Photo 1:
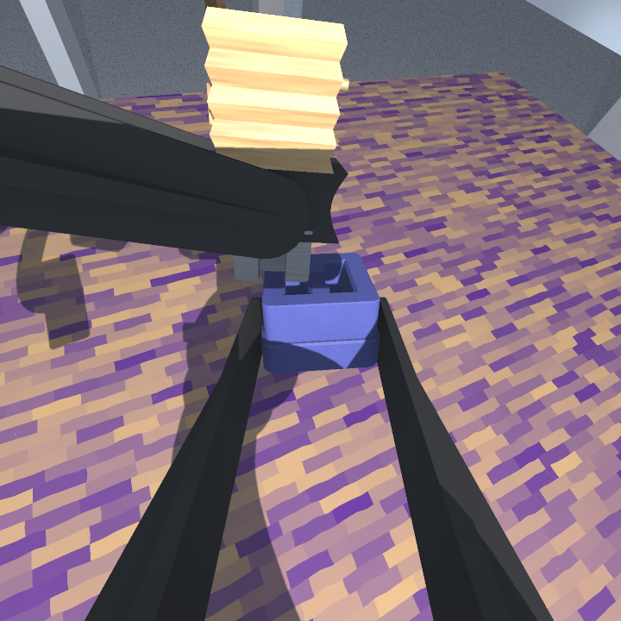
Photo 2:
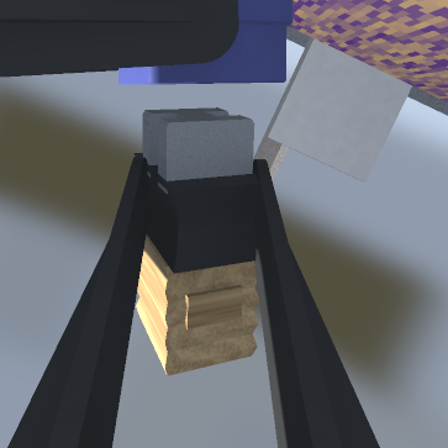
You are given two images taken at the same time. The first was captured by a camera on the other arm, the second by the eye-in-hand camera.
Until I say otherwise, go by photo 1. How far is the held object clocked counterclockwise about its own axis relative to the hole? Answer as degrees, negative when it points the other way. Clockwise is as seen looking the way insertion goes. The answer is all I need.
0
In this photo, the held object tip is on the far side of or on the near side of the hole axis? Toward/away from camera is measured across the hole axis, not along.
Near side
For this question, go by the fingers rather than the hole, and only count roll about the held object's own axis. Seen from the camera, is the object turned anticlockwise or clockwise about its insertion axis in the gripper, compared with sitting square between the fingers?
Clockwise
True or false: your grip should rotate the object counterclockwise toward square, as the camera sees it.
True
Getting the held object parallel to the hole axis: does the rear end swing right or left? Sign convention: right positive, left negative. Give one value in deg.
-5
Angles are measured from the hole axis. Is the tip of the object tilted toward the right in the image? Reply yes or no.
no
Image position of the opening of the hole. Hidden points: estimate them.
[316, 275]
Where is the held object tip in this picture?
[272, 265]
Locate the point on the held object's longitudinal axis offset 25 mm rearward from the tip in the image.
[274, 186]
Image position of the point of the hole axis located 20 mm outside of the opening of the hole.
[317, 220]
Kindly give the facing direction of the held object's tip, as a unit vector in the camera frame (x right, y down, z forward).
[-0.09, 0.85, 0.52]
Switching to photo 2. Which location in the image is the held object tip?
[195, 114]
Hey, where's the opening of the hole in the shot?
[196, 83]
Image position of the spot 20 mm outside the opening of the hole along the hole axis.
[198, 154]
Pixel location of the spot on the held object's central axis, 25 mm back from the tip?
[194, 210]
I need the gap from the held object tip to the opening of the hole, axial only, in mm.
7.4 mm
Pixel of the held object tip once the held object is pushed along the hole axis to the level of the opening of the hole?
[195, 83]
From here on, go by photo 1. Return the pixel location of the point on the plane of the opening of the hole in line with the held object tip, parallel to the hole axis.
[274, 285]
